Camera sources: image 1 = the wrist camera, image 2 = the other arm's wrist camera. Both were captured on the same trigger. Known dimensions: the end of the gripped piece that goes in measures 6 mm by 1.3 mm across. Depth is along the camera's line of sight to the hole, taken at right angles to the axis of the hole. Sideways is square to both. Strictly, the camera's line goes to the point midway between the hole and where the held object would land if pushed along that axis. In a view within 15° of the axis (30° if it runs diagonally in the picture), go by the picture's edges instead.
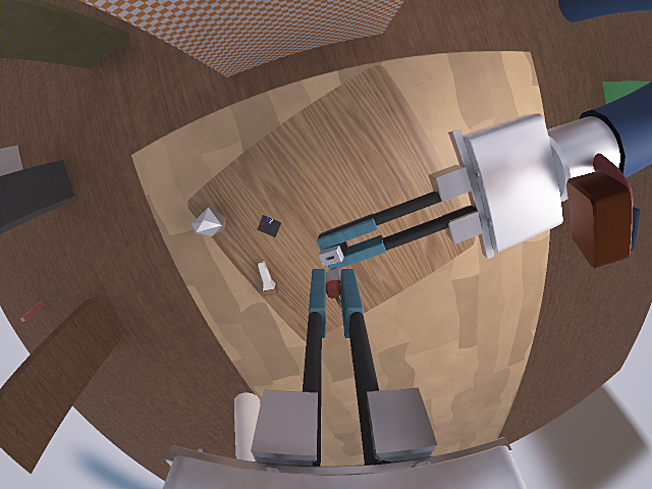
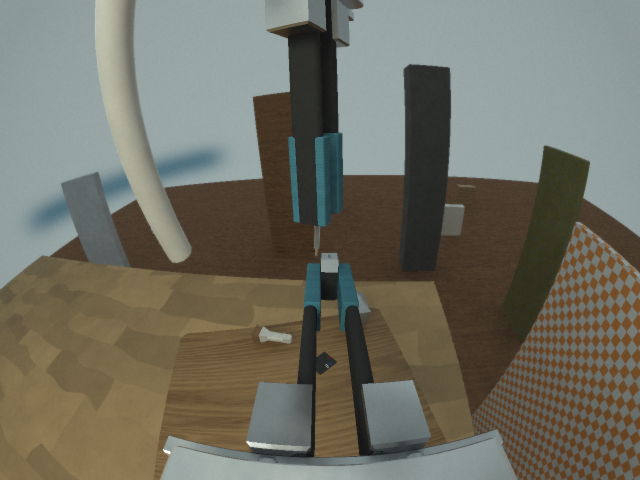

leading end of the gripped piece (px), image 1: (332, 268)
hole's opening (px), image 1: (329, 258)
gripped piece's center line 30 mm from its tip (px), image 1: (333, 288)
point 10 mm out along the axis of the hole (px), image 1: (325, 265)
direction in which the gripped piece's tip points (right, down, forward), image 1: [0.03, -0.26, 0.97]
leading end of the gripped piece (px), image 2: (316, 254)
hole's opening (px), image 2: (329, 256)
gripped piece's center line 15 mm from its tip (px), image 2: (317, 229)
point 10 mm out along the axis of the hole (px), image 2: (330, 238)
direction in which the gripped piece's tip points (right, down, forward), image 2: [-0.04, 0.89, 0.46]
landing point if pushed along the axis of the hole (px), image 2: (316, 255)
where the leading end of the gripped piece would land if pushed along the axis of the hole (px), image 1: (332, 268)

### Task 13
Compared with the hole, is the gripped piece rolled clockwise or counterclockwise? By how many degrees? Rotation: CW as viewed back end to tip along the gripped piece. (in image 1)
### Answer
Can't tell exactly from this view: probably between 2° clockwise and 28° counterclockwise. A closer look or another angle would help.

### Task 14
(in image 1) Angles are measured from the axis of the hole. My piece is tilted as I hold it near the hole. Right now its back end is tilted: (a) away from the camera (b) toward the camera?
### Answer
b

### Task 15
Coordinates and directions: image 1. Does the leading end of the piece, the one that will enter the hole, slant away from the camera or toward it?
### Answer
away

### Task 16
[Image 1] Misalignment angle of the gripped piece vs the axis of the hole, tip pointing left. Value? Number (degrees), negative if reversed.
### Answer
9

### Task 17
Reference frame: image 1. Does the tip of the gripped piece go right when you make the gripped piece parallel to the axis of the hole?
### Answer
yes

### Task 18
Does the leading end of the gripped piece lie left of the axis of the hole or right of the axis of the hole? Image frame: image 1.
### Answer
right

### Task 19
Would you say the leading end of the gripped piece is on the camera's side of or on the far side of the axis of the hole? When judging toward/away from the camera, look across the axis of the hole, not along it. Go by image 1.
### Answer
far side

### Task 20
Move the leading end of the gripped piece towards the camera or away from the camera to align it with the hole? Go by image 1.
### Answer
towards

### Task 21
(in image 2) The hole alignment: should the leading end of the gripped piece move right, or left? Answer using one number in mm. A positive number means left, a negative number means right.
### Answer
-7.4

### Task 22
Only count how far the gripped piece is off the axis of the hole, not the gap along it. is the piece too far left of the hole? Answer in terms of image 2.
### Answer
yes

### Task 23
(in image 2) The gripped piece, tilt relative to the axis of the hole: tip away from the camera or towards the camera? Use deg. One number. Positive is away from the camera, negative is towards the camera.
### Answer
16
